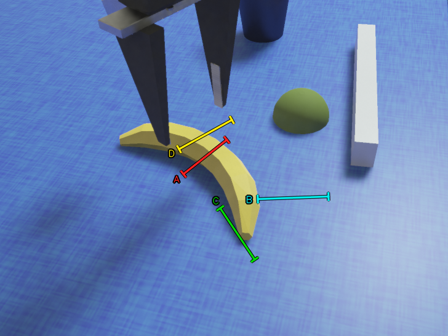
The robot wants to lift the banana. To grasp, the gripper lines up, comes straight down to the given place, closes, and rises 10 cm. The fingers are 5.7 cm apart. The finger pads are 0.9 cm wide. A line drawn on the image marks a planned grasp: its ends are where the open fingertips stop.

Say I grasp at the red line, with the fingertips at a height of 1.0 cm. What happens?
It's held firmly, and lifts cleanly.
